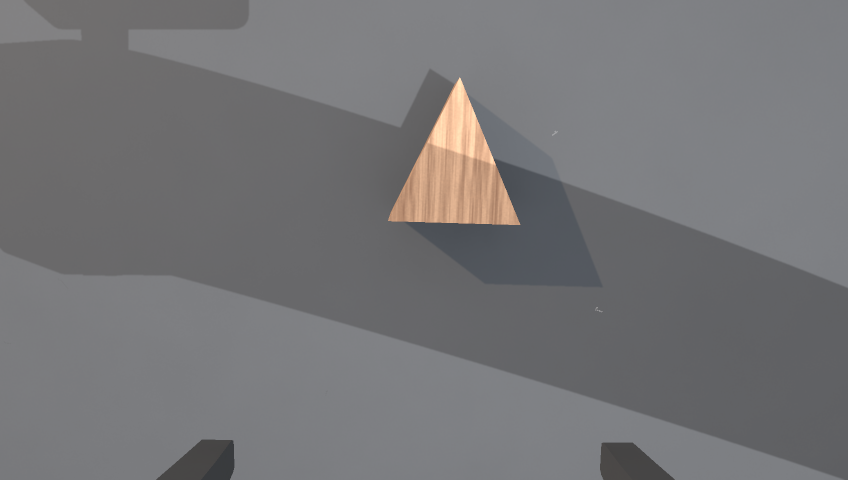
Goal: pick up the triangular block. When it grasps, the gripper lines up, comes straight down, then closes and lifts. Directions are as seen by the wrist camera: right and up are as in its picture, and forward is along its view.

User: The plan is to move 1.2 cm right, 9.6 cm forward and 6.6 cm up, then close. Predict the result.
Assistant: It's held firmly, and lifts cleanly.

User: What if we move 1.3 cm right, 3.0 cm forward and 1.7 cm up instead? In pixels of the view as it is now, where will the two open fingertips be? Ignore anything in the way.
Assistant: (314, 354) and (619, 357)

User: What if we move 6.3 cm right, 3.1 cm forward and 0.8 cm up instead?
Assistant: (496, 386) and (798, 389)
